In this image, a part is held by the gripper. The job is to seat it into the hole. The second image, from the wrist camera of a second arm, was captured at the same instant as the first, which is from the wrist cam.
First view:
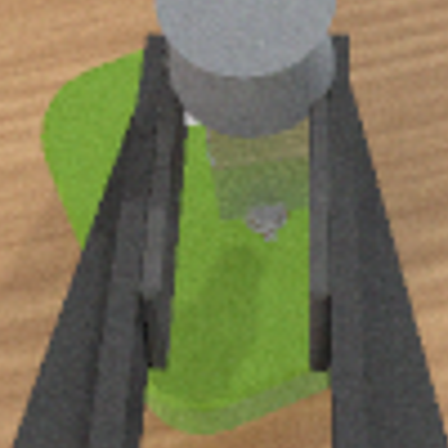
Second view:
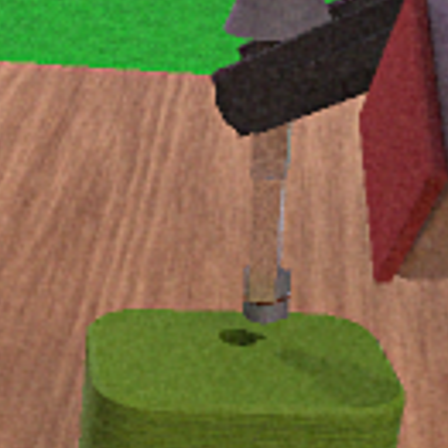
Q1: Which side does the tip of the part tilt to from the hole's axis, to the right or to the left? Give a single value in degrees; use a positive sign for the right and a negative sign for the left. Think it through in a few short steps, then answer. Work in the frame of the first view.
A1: Tip at (265, 210)
50 mm back along its center line: (251, 56)
If it were straight, that would be at (273, 82)
The difference has a component of 22.5 px to the left
At about 10.26 px/mm, that's 22.5 / 10.26 = 2.2 mm
Its back end leans asin(2.2 / 50) = 3° that way, so its tip points to the right
Final answer: 3
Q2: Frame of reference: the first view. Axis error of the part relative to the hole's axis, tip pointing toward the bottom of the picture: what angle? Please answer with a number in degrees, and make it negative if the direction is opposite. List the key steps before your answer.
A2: Tip at (265, 210)
50 mm back along its center line: (251, 56)
If it were straight, that would be at (273, 82)
The difference has a component of 26.1 px toward the top of the picture
At about 9.68 px/mm, that's 26.1 / 9.68 = 2.7 mm
Its back end leans asin(2.7 / 50) = 3° that way, so its tip points toward the bottom of the picture
Final answer: 3
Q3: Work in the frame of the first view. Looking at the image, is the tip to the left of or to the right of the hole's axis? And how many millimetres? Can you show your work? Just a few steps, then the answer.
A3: Tip at (265, 210), hole at (264, 193)
Gap along the axis ≈ 4.8 mm
Pushed straight in, it lands at (264, 219)
Its miss has a component of 0.0 px to the left
Scale that way ≈ 7.67 px/mm
Offset = 0.0 / 7.67 = 0.0 mm
Final answer: 0.0 mm
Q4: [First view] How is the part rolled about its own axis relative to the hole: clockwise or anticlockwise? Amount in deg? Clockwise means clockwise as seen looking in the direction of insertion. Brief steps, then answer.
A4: Across its tip, its midline runs from (240, 214) to (289, 206)
Matched to the hole, that would run from (242, 219) to (287, 201)
So it's rolled about 14° clockwise
Final answer: Clockwise, 14°
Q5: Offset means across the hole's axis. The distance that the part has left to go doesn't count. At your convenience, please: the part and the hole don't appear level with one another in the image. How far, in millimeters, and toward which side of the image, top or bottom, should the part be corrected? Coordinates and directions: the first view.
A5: Toward the top, 3.5 mm
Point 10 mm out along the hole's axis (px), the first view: (266, 172)
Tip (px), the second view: (262, 315)
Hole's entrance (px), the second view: (238, 337)
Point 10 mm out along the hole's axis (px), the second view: (245, 282)
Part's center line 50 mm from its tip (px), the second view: (278, 16)
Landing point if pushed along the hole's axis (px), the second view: (259, 341)
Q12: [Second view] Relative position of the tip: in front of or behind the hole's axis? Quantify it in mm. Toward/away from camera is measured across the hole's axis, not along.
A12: In front, 0.7 mm
